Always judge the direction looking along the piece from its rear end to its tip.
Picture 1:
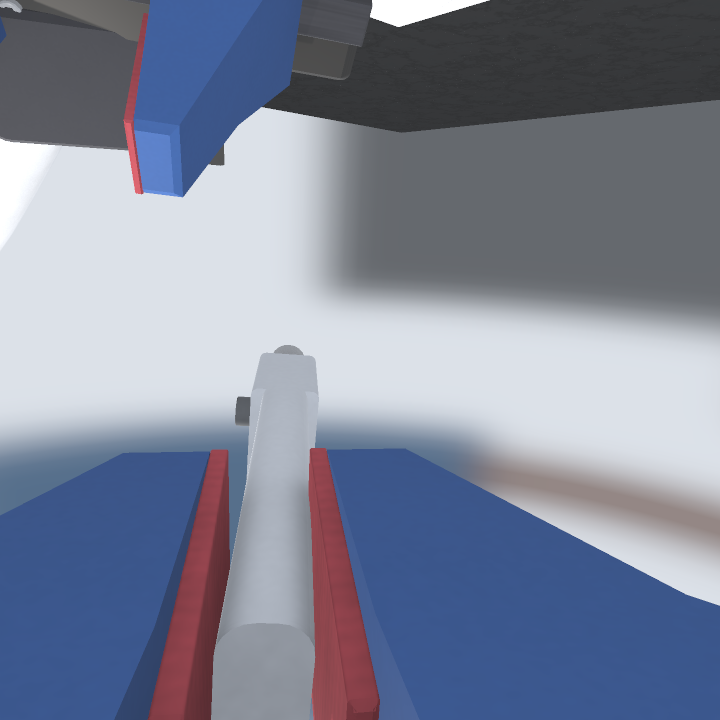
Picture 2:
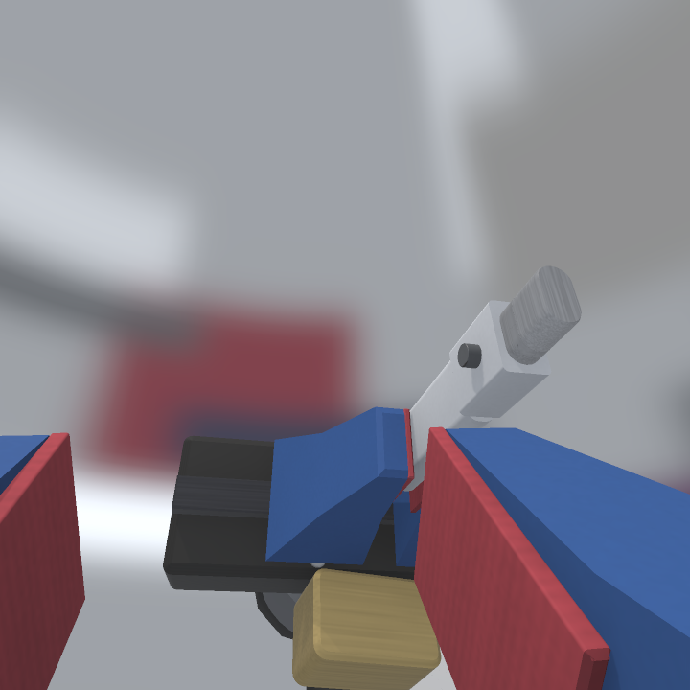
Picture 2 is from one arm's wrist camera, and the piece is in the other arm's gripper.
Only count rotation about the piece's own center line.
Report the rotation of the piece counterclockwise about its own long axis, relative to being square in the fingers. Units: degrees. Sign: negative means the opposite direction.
-2.8
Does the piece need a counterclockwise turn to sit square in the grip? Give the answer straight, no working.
yes
